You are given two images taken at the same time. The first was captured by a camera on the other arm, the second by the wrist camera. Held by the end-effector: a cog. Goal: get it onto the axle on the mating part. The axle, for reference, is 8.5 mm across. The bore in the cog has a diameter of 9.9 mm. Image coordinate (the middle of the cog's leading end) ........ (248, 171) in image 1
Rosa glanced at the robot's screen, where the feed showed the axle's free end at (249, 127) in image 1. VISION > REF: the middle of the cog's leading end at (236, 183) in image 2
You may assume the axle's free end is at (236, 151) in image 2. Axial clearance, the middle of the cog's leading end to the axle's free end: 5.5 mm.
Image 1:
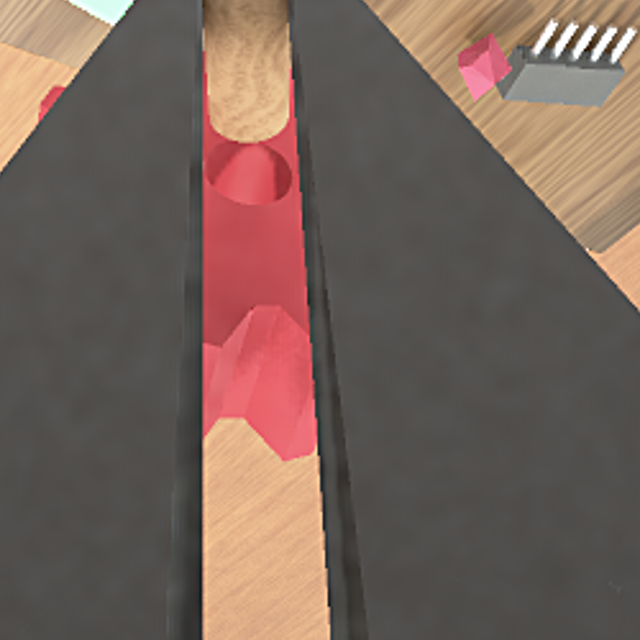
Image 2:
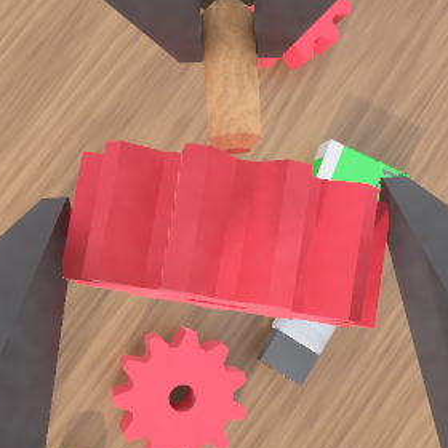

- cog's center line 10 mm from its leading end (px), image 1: (231, 232)
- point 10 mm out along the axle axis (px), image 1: (251, 190)
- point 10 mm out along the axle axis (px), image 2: (240, 213)
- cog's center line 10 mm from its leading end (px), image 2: (226, 246)
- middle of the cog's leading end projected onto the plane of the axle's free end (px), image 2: (234, 149)
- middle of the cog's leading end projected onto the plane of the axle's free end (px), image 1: (247, 136)
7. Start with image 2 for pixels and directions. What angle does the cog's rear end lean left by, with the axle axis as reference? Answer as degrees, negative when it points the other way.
12.6
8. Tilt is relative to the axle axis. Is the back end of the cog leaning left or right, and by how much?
Left, 12.6°
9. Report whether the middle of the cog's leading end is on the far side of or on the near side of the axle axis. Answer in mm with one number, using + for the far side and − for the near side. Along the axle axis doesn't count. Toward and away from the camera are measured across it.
-1.4
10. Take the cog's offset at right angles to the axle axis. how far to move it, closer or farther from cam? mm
farther, 1.4 mm
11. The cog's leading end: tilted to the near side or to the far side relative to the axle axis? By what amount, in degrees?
1.3° to the far side
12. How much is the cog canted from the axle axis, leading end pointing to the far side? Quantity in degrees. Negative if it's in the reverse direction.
1.3
